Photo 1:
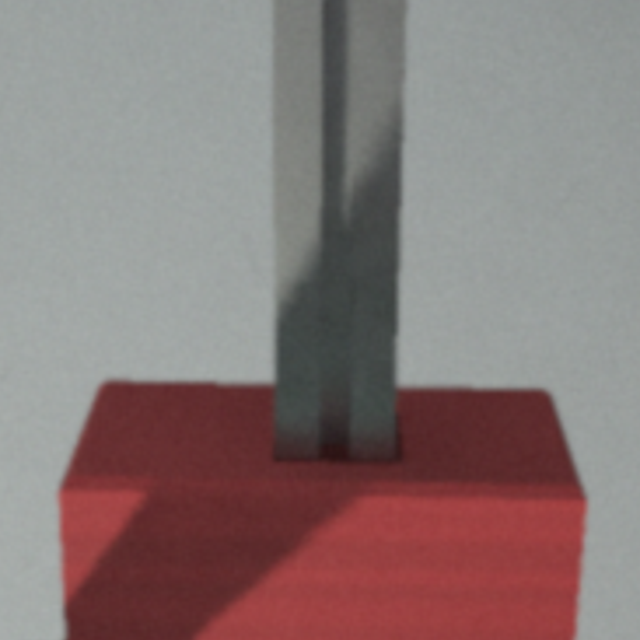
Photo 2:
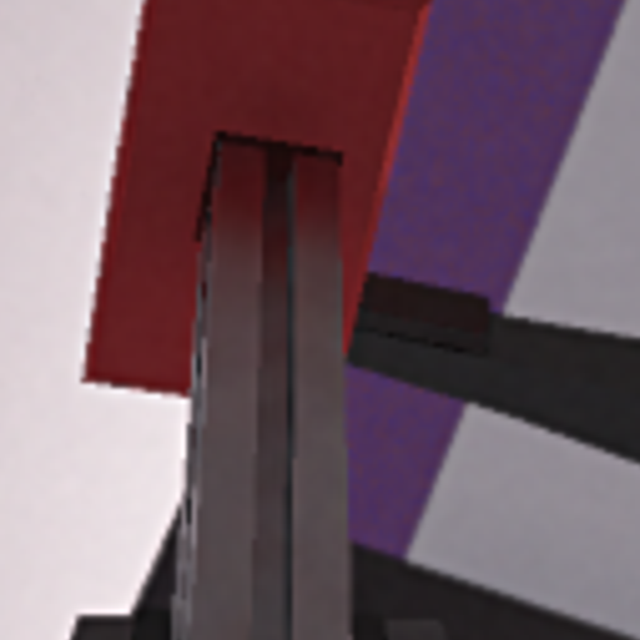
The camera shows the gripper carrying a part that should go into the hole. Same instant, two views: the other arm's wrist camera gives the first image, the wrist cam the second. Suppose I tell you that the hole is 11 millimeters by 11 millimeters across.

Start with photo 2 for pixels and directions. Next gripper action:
It's lined up and straight, so guide it straight in.

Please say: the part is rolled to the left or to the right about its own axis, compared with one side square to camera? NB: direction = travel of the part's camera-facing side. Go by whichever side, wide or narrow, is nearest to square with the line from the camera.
Right

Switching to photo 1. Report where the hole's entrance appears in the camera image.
(338, 435)

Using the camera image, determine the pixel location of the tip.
(334, 434)

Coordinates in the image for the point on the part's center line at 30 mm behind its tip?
(338, 88)

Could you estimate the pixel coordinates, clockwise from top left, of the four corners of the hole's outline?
(276, 409), (399, 412), (404, 464), (271, 461)

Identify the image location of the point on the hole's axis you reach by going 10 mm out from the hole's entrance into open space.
(340, 327)

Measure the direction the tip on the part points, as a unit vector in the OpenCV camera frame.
[-0.02, 0.94, 0.35]

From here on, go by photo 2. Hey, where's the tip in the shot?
(269, 201)

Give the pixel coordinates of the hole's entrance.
(268, 196)

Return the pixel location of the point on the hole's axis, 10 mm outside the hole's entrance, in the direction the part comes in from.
(266, 259)

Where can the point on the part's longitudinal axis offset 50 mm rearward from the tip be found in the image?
(259, 596)

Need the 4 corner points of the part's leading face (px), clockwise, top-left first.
(220, 141), (338, 161), (316, 259), (201, 241)

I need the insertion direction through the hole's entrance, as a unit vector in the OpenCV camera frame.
[-0.04, -0.50, 0.86]

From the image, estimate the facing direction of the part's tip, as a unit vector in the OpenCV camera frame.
[-0.04, -0.51, 0.86]

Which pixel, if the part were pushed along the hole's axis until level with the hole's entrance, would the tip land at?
(269, 200)

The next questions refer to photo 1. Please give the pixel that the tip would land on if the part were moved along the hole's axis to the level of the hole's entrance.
(334, 436)
